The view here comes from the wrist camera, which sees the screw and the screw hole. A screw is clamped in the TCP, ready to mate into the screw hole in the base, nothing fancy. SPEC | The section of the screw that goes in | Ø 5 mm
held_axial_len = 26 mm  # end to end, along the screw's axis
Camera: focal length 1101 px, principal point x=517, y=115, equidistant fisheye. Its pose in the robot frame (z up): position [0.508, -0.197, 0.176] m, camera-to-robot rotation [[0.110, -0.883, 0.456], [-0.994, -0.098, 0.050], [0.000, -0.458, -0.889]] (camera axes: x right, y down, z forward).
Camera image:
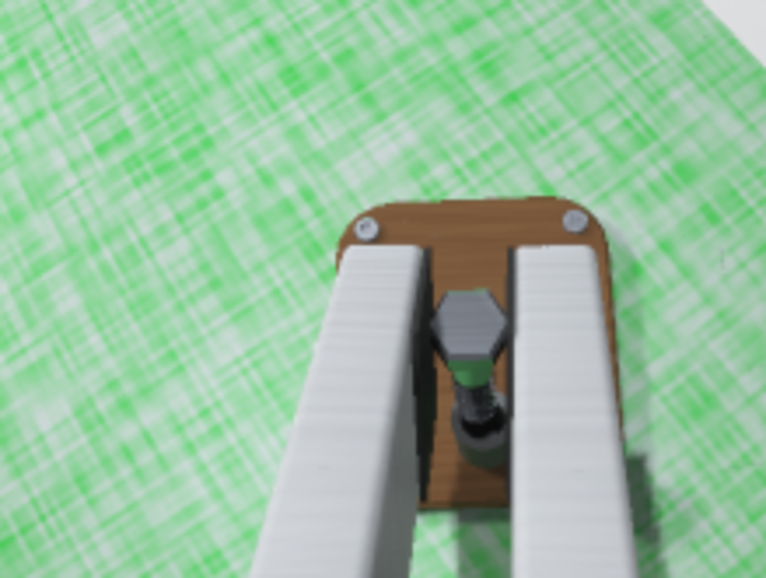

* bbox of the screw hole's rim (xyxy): [460, 396, 505, 440]
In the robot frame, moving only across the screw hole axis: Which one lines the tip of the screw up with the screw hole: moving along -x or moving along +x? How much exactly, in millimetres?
+x, 3 mm
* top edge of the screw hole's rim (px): x=482, y=396
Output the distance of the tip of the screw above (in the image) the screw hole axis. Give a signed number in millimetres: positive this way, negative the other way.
-3
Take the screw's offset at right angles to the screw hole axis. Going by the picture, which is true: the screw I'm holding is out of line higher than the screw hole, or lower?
lower
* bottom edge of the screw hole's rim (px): x=482, y=440
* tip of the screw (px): x=476, y=404
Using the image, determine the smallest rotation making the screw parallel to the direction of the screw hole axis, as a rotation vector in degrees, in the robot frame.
[1, -6, 0]
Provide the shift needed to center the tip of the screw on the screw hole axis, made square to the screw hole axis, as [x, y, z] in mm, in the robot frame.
[2.5, 0.2, 0.0]
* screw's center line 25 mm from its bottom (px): x=468, y=327
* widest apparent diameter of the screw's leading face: 39 px
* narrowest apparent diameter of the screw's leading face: 37 px
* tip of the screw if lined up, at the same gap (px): x=477, y=384
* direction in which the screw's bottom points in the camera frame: [0.00, 0.55, 0.83]
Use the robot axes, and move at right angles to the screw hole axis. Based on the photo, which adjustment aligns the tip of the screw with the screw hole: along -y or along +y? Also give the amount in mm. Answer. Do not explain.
0 mm
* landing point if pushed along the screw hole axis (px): x=481, y=435
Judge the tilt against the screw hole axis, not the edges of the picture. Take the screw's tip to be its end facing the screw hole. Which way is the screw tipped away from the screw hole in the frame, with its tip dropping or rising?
dropping
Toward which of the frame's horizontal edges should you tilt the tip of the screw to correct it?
Toward the top edge
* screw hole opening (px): x=482, y=418
